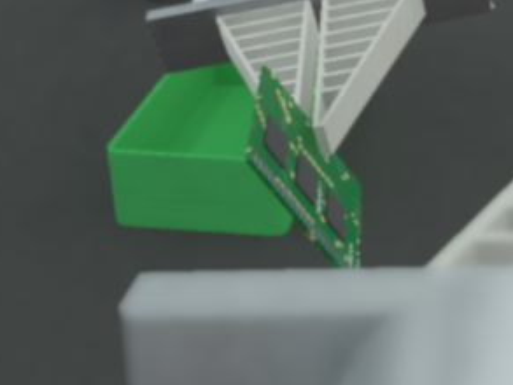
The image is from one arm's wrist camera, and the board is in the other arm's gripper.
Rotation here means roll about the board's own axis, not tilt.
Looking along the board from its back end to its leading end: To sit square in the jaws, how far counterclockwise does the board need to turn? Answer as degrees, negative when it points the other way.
19
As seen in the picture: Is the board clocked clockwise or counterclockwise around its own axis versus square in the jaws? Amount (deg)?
Counterclockwise, 19 degrees
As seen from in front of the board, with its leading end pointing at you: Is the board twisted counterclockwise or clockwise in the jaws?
Counterclockwise
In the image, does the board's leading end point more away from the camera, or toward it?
Toward
